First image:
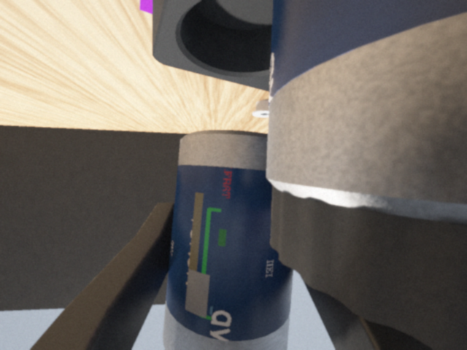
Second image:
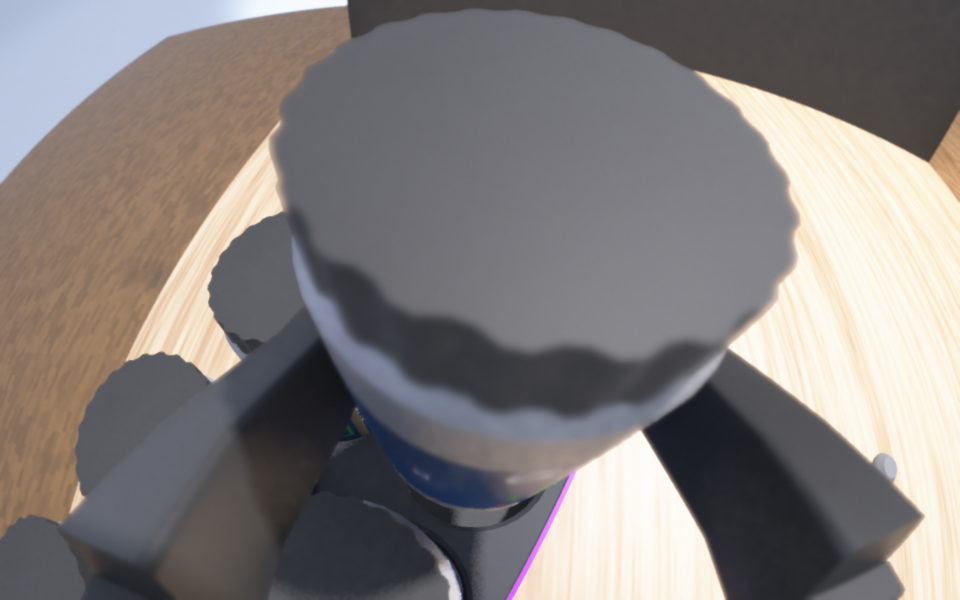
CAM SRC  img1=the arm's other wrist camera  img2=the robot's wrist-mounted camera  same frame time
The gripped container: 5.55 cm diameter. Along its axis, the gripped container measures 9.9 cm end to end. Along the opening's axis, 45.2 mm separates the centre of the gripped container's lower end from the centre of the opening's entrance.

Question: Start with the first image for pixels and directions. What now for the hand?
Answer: Tilt the gripped container's tail end 3 deg right and 4 deg away from the camera, pivoting on its leading end. Shift the gripped container 2.5 mm away from the camera. Then slide it straight in.
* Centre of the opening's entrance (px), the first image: (244, 48)
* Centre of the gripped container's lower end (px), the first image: (241, 143)
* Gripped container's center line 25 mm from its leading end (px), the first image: (236, 196)
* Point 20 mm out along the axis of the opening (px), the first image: (242, 91)
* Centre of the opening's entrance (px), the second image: (473, 452)
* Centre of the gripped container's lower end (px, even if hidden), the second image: (476, 417)
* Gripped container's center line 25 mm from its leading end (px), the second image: (484, 387)
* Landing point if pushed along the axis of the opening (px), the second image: (473, 458)
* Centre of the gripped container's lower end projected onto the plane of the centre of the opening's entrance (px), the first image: (244, 45)
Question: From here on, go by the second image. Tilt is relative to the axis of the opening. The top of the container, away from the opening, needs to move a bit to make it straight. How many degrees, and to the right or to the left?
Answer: 3° to the left
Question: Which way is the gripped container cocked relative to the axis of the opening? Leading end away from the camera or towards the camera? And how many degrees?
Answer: 4 deg away
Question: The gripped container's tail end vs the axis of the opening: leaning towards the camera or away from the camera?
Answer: Towards
